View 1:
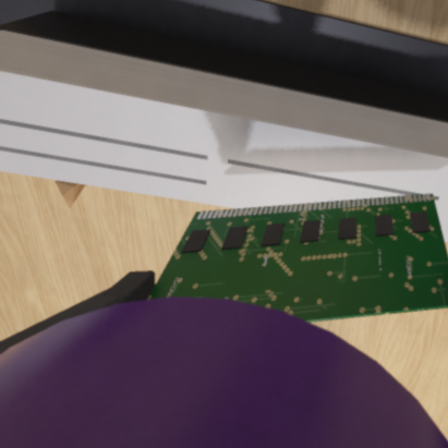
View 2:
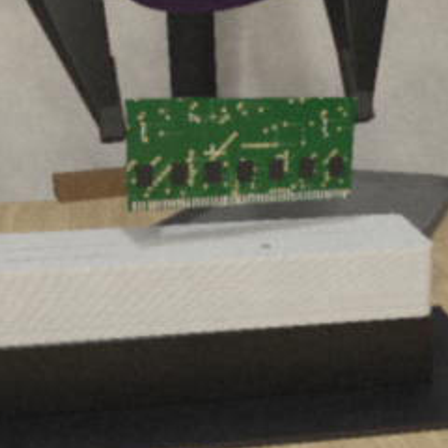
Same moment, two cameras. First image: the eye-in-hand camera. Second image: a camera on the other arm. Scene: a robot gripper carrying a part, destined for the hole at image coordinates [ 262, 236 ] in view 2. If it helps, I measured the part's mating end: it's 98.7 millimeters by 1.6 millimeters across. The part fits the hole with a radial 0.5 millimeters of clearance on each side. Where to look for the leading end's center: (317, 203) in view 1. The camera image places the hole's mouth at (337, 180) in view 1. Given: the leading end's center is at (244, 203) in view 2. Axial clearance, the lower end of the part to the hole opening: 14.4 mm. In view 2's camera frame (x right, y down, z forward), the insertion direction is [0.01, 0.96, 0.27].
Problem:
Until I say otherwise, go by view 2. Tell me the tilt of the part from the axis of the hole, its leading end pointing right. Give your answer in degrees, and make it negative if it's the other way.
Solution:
-3
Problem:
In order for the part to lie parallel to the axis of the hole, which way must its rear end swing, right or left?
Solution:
Left
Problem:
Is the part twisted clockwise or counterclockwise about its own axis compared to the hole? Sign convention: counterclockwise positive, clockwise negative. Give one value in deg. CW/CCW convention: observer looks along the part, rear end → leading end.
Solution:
16
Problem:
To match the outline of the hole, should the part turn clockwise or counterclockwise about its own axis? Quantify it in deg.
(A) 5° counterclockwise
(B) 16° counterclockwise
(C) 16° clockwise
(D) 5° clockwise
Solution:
C
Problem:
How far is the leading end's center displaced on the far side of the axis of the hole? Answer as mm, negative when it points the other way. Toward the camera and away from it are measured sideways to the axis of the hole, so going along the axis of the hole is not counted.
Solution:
-0.7
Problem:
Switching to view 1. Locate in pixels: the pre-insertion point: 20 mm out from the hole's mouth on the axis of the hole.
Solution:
(331, 217)
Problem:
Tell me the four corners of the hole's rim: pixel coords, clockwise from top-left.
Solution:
(231, 159), (436, 196), (434, 200), (231, 164)
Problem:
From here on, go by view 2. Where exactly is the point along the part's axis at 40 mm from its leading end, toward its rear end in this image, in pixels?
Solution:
(247, 107)
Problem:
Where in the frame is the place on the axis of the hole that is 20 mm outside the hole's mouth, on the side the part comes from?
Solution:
(261, 190)
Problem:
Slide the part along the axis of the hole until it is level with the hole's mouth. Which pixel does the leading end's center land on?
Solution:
(245, 237)
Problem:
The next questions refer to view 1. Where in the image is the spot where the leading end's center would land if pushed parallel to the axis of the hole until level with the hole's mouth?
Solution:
(323, 178)
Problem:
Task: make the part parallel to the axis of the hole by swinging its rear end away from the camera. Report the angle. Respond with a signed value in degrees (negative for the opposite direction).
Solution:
0
